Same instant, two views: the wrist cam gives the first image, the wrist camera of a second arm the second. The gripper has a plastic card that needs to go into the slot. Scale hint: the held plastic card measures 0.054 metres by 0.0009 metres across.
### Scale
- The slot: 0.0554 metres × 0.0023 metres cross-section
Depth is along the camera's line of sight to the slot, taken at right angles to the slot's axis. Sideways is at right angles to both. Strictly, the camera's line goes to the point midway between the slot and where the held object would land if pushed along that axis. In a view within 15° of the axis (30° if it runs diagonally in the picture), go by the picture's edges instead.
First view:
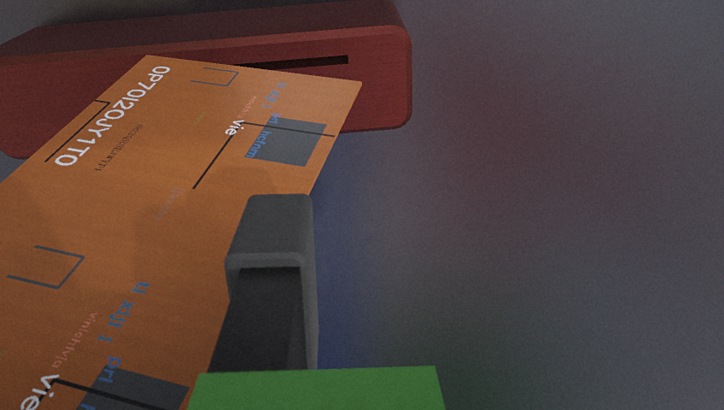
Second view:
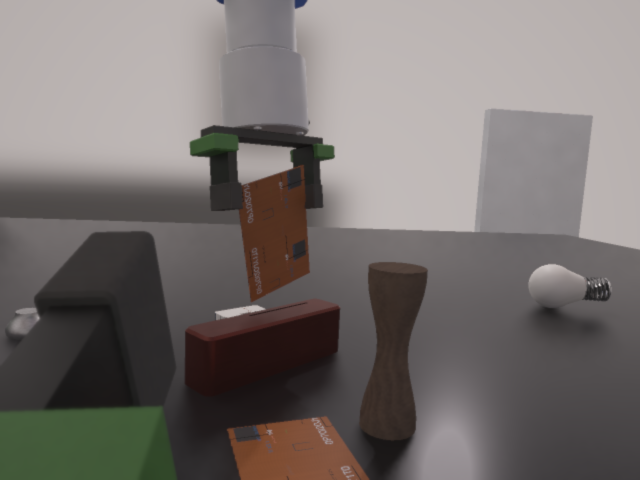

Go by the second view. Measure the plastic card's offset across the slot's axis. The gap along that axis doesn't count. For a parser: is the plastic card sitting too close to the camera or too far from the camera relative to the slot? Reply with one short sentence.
It is too far from the camera.
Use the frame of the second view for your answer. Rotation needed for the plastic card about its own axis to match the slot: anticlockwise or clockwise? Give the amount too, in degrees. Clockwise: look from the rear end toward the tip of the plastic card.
Anticlockwise, 4°
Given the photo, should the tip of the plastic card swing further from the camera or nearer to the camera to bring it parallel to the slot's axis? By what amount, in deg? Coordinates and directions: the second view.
Nearer, 20°
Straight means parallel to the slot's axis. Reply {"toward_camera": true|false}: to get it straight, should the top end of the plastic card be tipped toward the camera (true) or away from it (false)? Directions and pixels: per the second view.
{"toward_camera": false}
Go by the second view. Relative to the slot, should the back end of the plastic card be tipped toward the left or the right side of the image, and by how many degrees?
Toward the right side, 6 degrees
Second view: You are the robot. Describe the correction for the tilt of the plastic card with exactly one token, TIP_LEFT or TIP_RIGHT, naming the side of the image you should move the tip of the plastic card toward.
TIP_LEFT
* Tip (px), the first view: (249, 68)
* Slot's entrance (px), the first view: (243, 68)
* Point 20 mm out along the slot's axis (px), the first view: (229, 96)
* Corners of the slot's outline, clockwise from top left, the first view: (137, 72), (347, 54), (348, 63), (140, 80)
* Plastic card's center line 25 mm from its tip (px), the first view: (198, 132)
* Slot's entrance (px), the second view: (279, 308)
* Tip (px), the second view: (281, 286)
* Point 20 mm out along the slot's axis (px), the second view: (280, 281)
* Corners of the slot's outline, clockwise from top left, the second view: (248, 315), (306, 302), (308, 303), (250, 316)
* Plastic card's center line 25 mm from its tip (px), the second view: (278, 257)
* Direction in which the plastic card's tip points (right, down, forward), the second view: [0.04, 0.88, 0.47]
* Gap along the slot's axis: 14.7 mm
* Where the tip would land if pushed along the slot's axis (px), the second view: (280, 306)
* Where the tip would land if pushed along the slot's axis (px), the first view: (258, 50)
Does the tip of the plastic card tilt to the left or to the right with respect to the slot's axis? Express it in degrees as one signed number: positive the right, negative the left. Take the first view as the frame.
9
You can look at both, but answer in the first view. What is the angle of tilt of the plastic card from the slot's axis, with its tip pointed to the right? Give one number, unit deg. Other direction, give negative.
9
